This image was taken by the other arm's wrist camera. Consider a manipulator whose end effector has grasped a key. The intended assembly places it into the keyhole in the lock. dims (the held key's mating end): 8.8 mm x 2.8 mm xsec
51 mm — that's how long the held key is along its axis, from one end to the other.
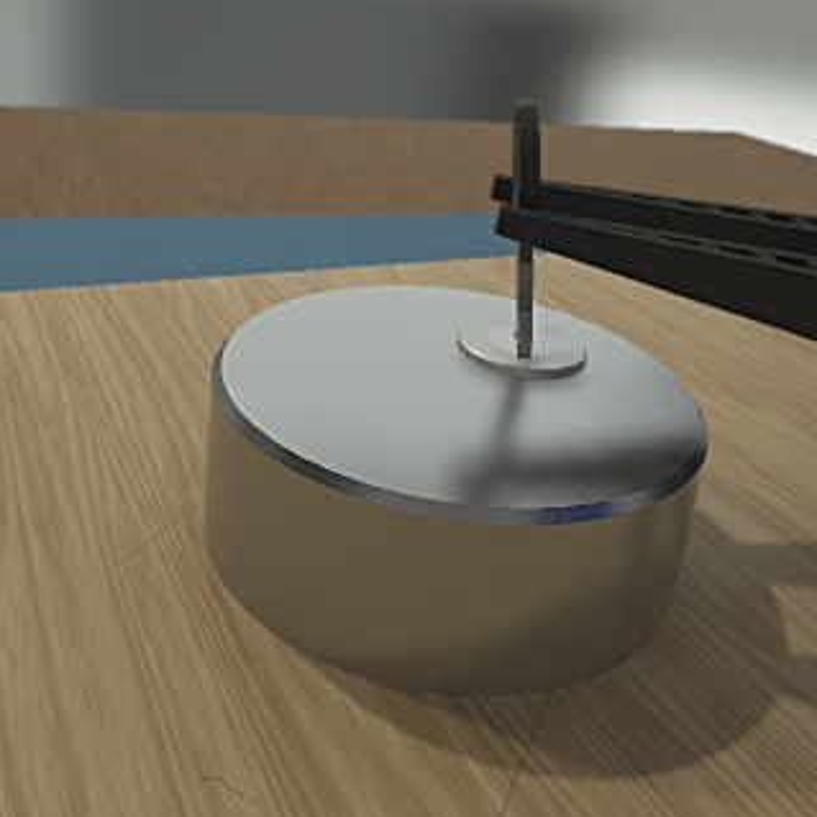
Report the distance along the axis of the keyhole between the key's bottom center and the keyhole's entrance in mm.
0.4 mm

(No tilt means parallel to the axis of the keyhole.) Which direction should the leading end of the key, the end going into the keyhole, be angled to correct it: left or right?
left

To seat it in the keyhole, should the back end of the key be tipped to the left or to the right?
right

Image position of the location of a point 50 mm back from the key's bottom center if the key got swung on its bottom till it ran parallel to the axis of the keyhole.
(563, 110)

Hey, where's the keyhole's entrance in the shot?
(522, 340)

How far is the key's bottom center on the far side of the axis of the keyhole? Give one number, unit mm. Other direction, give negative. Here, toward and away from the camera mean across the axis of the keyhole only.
-8.1

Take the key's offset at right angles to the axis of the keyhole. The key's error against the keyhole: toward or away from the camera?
Toward

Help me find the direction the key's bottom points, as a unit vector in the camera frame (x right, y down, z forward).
[0.03, 0.96, 0.27]

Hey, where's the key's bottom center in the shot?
(524, 355)

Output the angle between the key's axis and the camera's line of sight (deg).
65.4 degrees
